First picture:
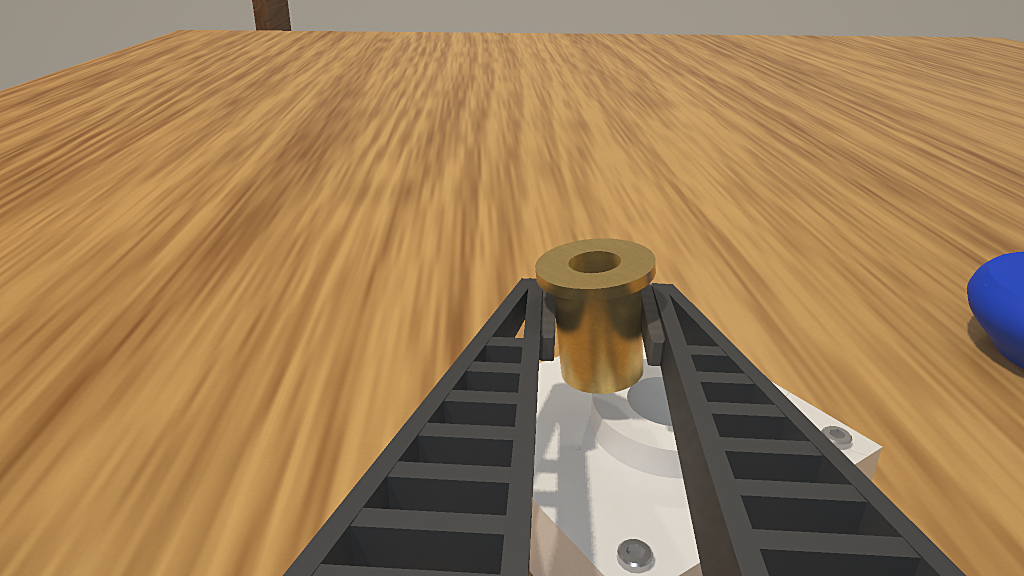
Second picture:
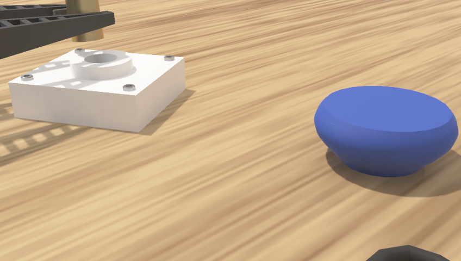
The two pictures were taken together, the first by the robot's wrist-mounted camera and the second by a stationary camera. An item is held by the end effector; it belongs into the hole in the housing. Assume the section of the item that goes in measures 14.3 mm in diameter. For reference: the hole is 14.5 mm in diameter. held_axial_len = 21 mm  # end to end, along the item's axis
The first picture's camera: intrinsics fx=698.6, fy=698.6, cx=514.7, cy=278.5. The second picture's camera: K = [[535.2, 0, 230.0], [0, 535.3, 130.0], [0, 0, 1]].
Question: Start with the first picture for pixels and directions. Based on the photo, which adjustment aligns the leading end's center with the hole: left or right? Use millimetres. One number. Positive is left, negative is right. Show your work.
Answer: Leading end at x=602, y=369, hole at x=668, y=400
Gap along the axis ≈ 5.9 mm
Pushed straight in, it lands at x=599, y=397
Its miss has a component of 68.7 px left
Scale that way ≈ 5.75 px/mm
Offset = 68.7 / 5.75 = 11.9 mm
Answer: -11.9
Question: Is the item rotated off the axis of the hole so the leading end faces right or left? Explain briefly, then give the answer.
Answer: Leading end at x=602, y=369
20 mm back along its center line: x=594, y=265
If it were straight, that would be at x=610, y=265
The difference has a component of 15.9 px left
At about 6.25 px/mm, that's 15.9 / 6.25 = 2.5 mm
Its tail end leans asin(2.5 / 20) = 7° that way, so its leading end points right
Answer: right
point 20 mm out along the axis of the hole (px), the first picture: x=682, y=300
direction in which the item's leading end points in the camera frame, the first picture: [0.11, 0.90, 0.43]
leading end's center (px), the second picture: x=88, y=39
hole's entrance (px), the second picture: x=101, y=58
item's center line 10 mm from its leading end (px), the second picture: x=84, y=17
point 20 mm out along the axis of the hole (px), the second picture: x=96, y=12
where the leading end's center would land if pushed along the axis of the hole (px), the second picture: x=89, y=52
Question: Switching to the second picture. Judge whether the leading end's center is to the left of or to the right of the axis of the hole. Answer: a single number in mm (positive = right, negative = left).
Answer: -4.7
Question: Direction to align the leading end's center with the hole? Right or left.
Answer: right
